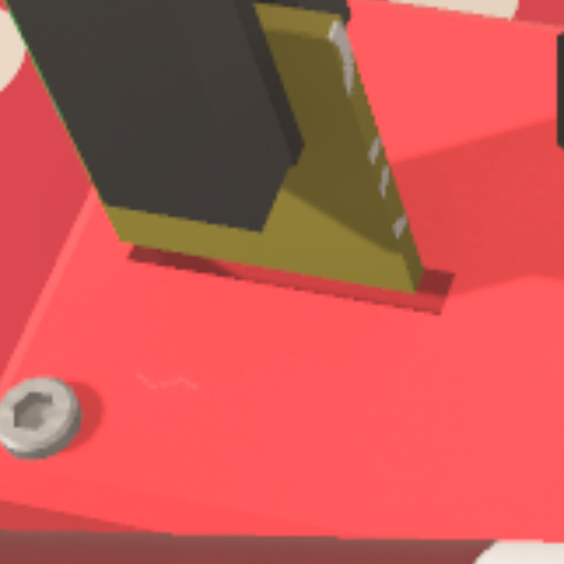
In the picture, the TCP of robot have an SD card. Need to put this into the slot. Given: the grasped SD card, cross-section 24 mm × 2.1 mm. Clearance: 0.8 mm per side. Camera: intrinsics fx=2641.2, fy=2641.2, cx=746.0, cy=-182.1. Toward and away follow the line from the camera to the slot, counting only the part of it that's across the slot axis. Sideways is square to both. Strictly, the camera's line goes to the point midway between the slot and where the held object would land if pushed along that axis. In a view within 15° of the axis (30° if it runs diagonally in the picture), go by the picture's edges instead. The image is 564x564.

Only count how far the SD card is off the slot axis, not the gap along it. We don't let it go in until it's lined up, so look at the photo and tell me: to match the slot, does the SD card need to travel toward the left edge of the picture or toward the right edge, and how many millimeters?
Toward the right edge, 1.0 mm
